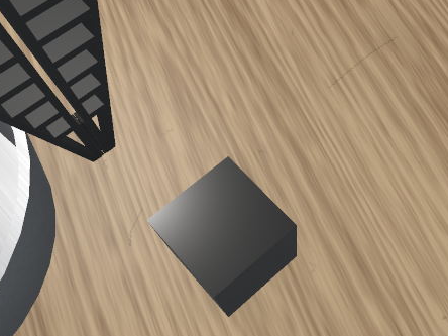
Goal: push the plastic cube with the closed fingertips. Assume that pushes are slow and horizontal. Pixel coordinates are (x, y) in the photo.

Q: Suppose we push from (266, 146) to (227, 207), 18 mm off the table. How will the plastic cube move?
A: It slides, and turns counterclockwise by about 20° (seen from above).
